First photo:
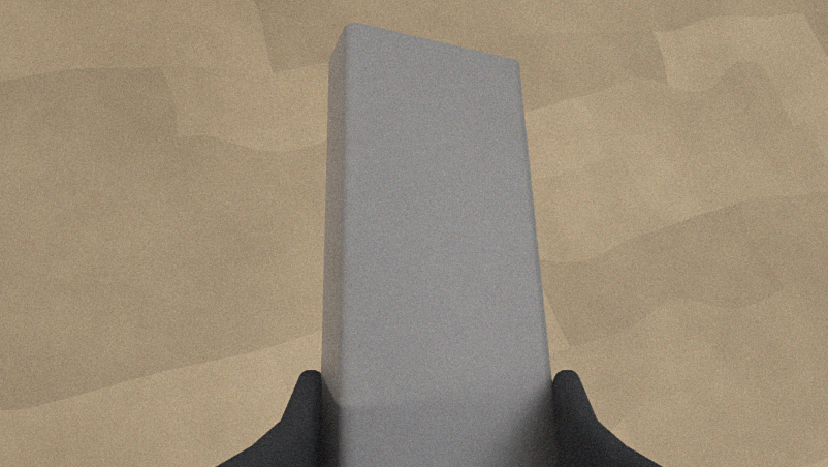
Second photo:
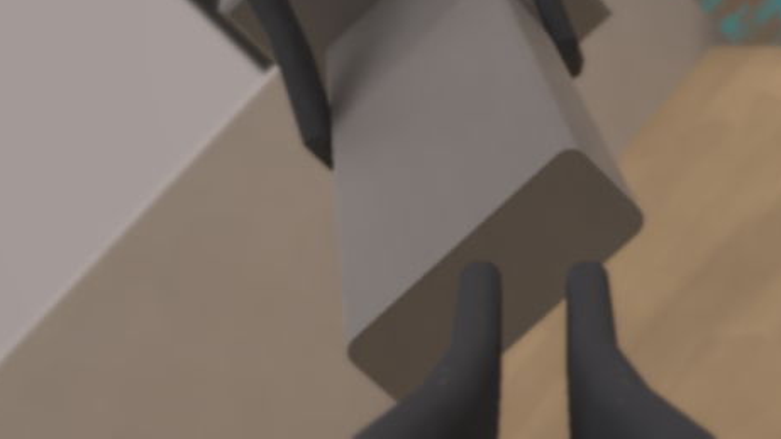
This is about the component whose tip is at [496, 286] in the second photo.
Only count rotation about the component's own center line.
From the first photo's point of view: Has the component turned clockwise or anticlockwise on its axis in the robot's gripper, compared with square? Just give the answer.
Clockwise

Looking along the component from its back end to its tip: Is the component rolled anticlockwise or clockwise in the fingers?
Clockwise

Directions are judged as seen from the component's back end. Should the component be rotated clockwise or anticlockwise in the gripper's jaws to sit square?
Anticlockwise

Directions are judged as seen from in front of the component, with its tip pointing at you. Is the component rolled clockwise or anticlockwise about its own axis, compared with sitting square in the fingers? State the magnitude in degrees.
Anticlockwise, 22°
